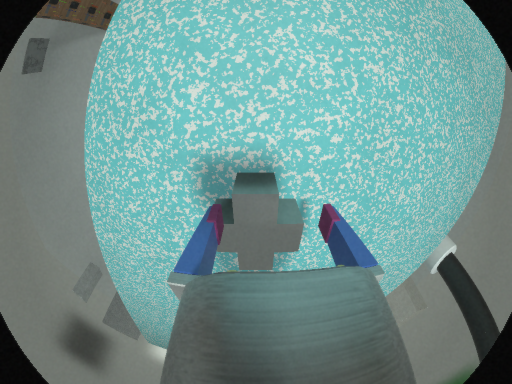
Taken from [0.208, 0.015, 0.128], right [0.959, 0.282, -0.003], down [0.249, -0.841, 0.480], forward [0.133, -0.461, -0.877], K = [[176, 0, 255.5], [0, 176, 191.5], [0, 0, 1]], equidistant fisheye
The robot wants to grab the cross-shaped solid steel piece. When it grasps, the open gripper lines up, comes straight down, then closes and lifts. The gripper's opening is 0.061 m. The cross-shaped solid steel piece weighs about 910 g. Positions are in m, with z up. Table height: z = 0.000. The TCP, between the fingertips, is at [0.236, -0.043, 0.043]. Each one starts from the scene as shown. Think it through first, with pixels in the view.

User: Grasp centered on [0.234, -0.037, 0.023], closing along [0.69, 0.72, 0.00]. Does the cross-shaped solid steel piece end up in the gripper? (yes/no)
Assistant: Open fingertips: [233, 210] and [311, 172]
Their height above the table: 0.023 m
Way in: a finger hits the cross-shaped solid steel piece at [234, 229].
Answer: no

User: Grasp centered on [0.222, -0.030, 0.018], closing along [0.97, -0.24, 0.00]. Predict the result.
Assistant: Open fingertips: [217, 154] and [293, 195]
Their height above the table: 0.018 m
Way in: clear.
The fingers overlap it by 0.016 m from their tips.
They meet a corner or a slope.
That's too steep for friction to hold.
Answer: It slips out as the fingers close.

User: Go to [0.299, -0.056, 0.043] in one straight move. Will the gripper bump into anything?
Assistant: Path of the gripper's tip: [272, 216] to [342, 245]
Height above the table: 0.043 m to 0.043 m
Nothing is in the way.
Answer: No

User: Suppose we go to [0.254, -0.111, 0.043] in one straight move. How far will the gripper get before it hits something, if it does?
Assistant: Path of the gripper's tip: [272, 216] to [266, 280]
Height above the table: 0.043 m to 0.043 m
Nothing is in the way.
Answer: All the way
